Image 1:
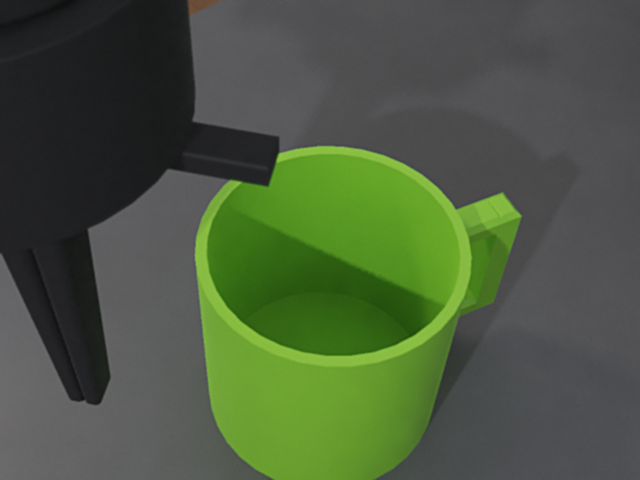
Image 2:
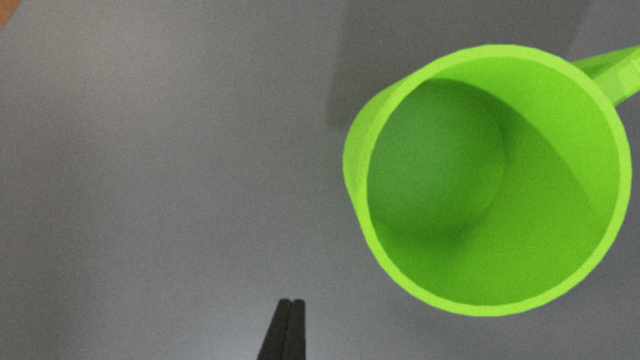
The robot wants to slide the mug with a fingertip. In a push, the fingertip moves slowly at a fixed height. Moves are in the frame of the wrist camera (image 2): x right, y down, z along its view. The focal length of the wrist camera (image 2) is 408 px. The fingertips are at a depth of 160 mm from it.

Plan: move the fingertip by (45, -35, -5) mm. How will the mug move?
It slides along with almost no turn.

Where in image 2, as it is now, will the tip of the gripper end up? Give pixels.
(410, 221)

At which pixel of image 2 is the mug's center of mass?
(456, 161)

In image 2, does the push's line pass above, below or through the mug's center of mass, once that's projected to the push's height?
Through it

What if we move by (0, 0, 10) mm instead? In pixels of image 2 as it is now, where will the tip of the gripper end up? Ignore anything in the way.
(293, 303)

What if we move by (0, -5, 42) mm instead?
(297, 272)
